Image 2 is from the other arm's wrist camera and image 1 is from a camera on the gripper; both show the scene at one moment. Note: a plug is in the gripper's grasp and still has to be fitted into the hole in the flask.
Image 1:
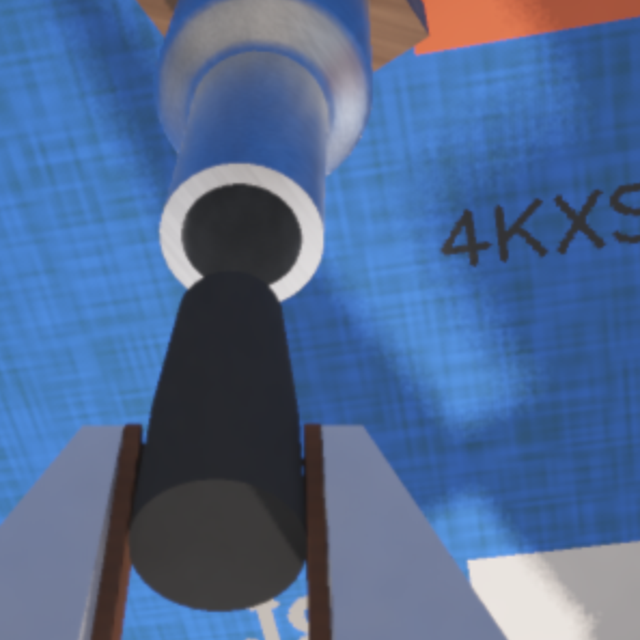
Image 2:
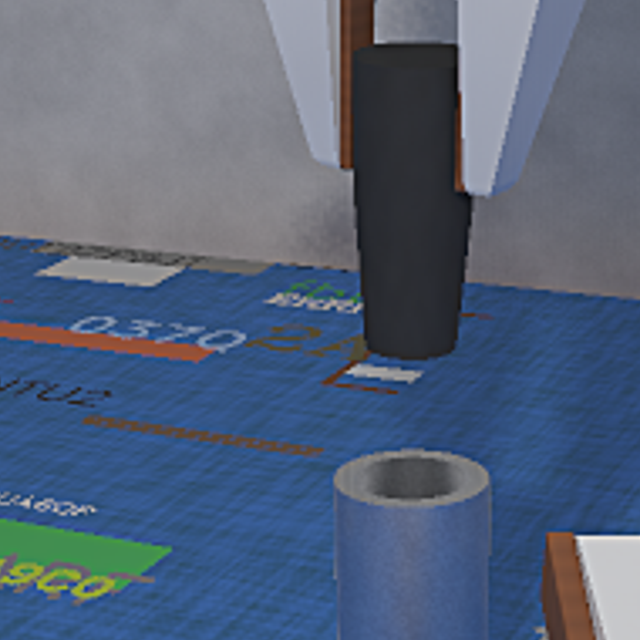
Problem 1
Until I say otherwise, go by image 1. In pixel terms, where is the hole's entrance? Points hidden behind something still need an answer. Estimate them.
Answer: [241, 238]

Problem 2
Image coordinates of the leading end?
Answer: [230, 315]

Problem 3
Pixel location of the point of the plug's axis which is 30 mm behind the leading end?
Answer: [221, 480]

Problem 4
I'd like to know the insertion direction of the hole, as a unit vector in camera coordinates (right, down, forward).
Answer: [0.05, -0.55, 0.84]

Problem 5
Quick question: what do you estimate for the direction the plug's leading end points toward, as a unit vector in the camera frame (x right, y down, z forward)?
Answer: [0.00, -0.56, 0.83]

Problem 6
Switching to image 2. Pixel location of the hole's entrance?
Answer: [411, 477]

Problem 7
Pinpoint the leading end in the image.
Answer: [410, 344]

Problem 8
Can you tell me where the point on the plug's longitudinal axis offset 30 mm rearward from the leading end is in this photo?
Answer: [415, 128]

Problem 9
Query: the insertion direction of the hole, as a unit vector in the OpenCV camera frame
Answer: [0.04, 0.94, 0.33]

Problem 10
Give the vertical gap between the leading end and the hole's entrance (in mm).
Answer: 19.5 mm

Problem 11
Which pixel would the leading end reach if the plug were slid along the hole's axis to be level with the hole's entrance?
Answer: [412, 477]

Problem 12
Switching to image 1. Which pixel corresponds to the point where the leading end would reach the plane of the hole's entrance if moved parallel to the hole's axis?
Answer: [242, 237]

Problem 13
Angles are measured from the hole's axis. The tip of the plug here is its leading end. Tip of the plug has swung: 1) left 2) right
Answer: 1

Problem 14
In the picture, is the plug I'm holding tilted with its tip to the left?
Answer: Yes

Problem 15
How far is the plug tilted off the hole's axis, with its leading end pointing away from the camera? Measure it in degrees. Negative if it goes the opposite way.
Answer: -1

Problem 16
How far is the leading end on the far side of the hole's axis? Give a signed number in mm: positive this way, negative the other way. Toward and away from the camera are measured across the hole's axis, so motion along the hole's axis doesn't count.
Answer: -0.1
